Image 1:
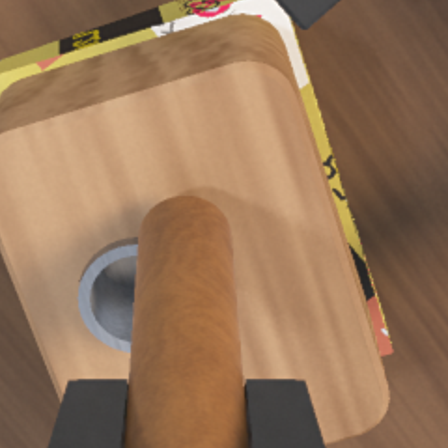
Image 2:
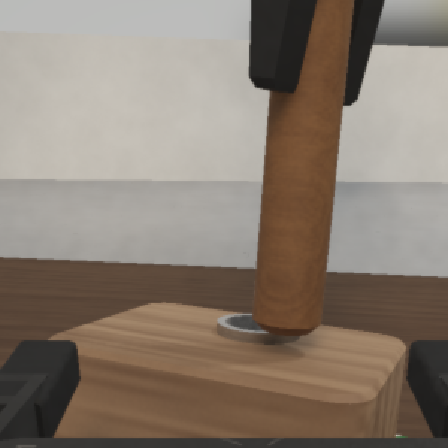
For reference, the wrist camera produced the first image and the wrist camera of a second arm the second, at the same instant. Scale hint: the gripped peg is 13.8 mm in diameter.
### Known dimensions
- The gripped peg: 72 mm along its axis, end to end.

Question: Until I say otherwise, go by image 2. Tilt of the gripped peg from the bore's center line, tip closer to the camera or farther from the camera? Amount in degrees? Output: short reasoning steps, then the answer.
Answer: Tip at (285, 329)
50 mm back along its center line: (309, 65)
If it were straight, that would be at (306, 65)
The difference has a component of 0.5 px closer to the camera
At about 0.9 px/mm, that's 0.5 / 0.9 = 0.6 mm
Its back end leans asin(0.6 / 50) = 1° that way, so its tip points farther from the camera
So: 1 deg farther
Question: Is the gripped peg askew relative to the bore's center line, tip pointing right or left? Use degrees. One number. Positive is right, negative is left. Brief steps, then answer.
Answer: Tip at (285, 329)
50 mm back along its center line: (309, 65)
If it were straight, that would be at (306, 65)
The difference has a component of 2.4 px right
At about 5.46 px/mm, that's 2.4 / 5.46 = 0.4 mm
Its back end leans asin(0.4 / 50) = 0° that way
So: 0
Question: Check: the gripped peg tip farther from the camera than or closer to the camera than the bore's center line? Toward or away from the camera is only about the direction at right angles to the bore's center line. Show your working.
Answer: Image 2: tip at (285, 329), bore at (259, 322)
Image 1: tip at (185, 232), bore at (138, 299)
Let g be the gap along the axis, d the offset away from image 2's camera, and s the offset to the right in image 2
s ≈ 5.7 mm
In image 2 it looks -1.0 mm out along the axis: 0.97 g + 0.23 d = -1.0
In image 1 it looks 6.2 mm across the axis (right is positive): -0.76 d - 0.64 s = 6.2
Solving: g = 2.0 mm, d = -13.0 mm
So: Closer
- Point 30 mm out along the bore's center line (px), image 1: (131, 410)
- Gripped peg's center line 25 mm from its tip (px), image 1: (185, 314)
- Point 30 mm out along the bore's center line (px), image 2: (268, 184)
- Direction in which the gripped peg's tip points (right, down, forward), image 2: [-0.07, 0.97, 0.23]
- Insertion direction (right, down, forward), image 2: [-0.06, 0.97, 0.22]
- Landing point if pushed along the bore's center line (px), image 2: (284, 339)
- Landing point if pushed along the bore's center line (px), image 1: (185, 226)
